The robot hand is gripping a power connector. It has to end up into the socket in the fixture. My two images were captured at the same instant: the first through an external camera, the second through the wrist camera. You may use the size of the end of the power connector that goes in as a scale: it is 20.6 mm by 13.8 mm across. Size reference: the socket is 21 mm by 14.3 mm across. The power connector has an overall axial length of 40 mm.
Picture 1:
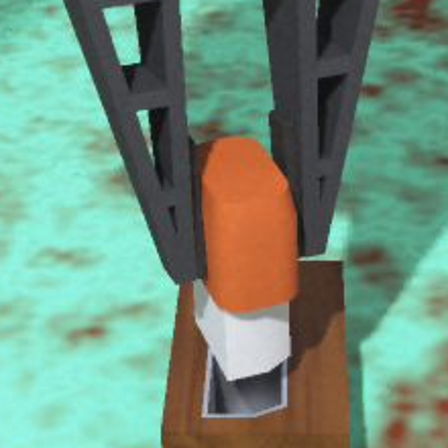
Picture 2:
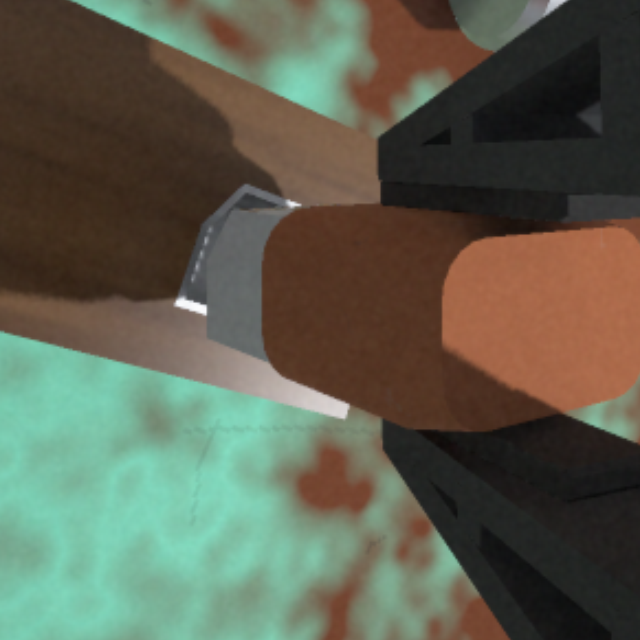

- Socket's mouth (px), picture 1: (246, 381)
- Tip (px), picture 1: (244, 343)
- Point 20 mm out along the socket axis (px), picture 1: (243, 297)
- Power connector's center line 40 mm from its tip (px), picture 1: (237, 170)
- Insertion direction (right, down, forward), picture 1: [0.06, 0.88, 0.46]
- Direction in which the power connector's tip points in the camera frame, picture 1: [0.07, 0.86, 0.50]
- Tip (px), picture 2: (286, 266)
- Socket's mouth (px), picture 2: (278, 266)
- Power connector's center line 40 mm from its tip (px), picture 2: (549, 322)
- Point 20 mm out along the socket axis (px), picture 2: (368, 283)
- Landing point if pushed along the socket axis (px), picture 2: (258, 261)
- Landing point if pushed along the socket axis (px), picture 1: (245, 373)
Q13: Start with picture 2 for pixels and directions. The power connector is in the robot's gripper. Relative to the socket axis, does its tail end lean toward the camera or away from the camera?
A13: Away
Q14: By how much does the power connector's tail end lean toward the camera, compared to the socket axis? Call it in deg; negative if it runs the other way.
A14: -3
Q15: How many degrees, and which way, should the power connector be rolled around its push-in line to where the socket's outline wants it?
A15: 21° clockwise.
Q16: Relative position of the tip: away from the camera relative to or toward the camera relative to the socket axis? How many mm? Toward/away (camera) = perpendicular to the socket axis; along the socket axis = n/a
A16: Toward, 2.9 mm
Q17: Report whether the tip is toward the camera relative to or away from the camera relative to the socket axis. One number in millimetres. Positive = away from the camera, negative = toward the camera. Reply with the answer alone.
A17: -2.9
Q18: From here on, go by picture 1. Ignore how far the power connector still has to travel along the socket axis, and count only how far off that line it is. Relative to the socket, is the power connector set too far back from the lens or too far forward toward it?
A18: Too far back from the lens, 2.9 mm.
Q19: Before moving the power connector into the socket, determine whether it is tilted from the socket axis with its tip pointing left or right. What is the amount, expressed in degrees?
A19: 0°
